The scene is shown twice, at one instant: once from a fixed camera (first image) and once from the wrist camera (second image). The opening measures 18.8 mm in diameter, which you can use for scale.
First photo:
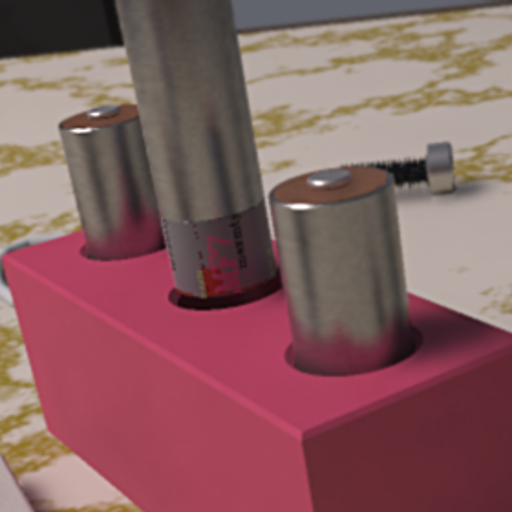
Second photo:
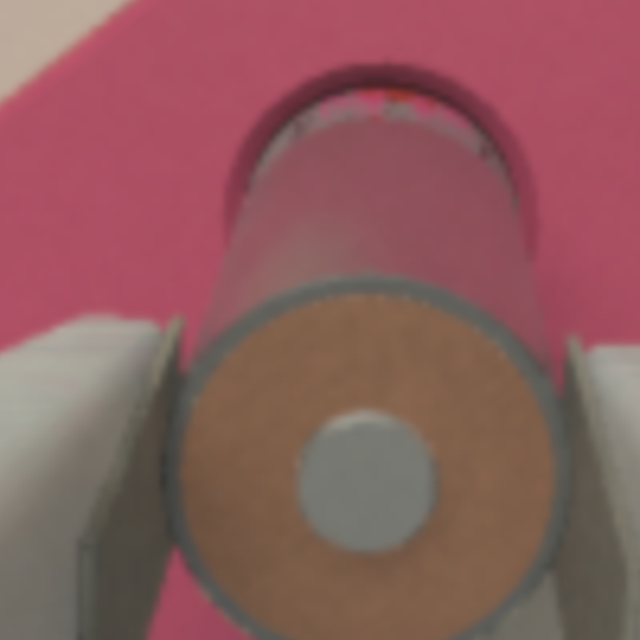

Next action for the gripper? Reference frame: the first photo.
It's lined up and straight, so push it straight in.

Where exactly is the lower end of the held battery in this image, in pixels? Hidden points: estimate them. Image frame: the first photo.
(226, 279)

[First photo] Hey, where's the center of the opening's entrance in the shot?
(227, 286)

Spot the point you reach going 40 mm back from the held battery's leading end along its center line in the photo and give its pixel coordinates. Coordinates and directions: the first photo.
(183, 48)

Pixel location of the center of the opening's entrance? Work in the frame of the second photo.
(380, 221)

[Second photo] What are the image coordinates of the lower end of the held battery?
(380, 224)

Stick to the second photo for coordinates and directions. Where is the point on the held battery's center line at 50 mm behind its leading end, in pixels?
(371, 399)

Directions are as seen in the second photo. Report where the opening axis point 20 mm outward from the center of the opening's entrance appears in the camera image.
(377, 277)

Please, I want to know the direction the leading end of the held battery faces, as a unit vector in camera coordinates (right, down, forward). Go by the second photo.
[0.03, -0.24, 0.97]

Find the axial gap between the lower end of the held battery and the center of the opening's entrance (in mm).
1.5 mm

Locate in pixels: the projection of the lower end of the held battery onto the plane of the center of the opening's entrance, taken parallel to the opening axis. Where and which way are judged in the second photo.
(380, 221)

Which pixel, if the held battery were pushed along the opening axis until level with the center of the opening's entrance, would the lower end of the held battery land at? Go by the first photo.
(227, 286)

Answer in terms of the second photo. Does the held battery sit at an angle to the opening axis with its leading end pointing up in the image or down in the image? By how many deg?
0°
